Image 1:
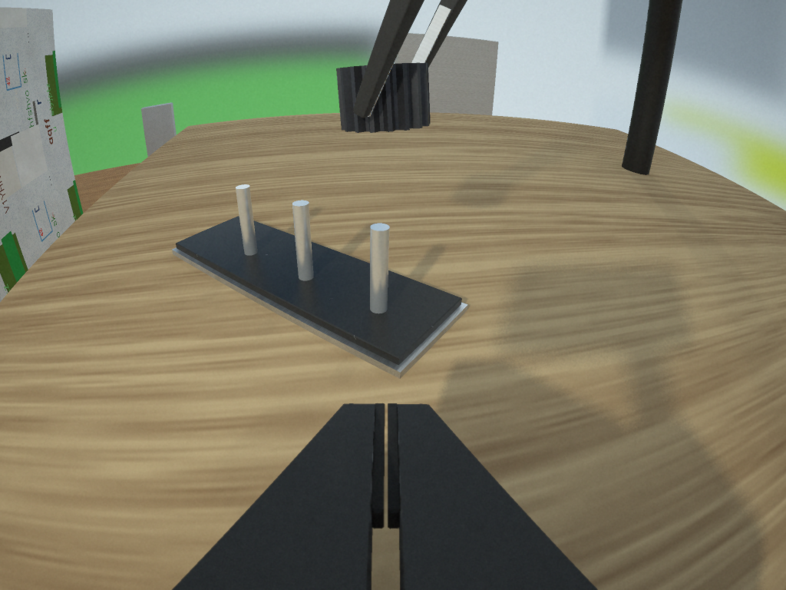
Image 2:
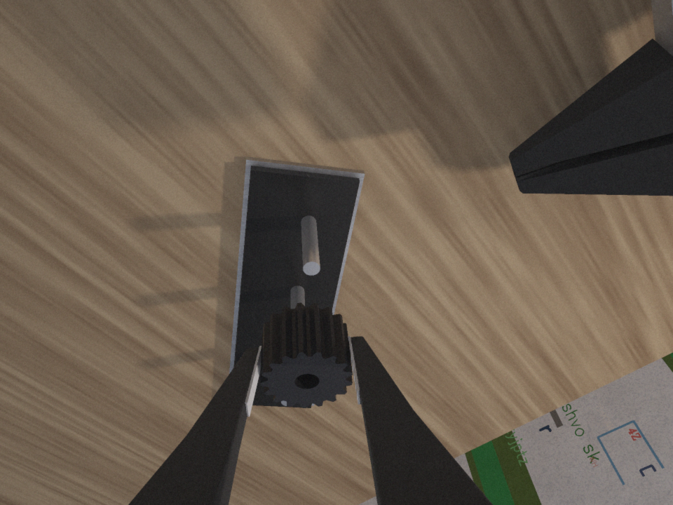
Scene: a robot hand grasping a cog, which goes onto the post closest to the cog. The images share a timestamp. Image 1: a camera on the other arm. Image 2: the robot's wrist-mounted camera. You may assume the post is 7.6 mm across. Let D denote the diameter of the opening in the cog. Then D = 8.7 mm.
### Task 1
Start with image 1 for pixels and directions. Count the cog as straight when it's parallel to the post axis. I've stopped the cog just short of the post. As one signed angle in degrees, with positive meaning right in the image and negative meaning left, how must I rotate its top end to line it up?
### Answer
5°
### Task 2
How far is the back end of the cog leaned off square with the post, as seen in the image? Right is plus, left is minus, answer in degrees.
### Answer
-5°
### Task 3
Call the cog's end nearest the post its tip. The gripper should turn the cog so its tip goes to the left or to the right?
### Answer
So the tip goes to the left.
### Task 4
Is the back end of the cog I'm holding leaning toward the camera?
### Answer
No.
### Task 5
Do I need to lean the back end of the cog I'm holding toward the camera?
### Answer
Yes.
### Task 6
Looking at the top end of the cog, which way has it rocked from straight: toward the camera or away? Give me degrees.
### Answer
Away from the camera, 2°
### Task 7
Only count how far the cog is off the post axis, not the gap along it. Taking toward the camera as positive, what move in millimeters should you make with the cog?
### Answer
3.8 mm
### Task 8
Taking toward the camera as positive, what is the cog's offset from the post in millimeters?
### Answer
-3.8 mm
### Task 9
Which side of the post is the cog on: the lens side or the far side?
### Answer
the far side
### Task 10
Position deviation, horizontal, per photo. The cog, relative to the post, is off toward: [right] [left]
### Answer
Right
